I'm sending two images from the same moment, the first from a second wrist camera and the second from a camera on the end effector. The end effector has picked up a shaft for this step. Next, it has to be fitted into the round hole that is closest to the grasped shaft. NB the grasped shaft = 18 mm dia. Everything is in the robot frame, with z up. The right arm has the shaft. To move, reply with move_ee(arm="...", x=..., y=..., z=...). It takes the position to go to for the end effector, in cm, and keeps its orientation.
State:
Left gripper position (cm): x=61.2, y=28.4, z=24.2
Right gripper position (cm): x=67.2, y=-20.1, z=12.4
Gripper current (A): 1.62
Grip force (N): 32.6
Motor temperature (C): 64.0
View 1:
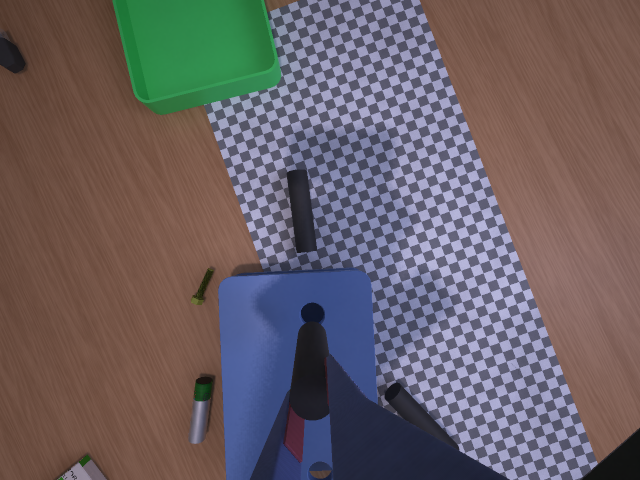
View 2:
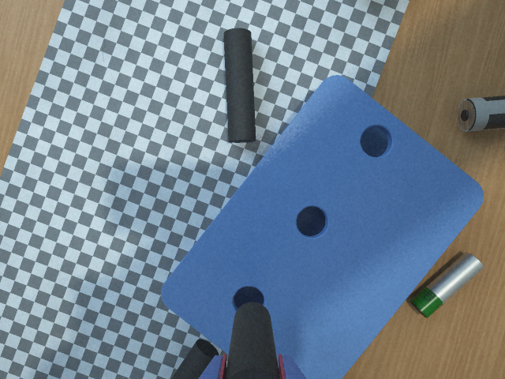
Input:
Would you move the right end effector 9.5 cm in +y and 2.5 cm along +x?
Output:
move_ee(arm="right", x=69.7, y=-10.6, z=12.4)
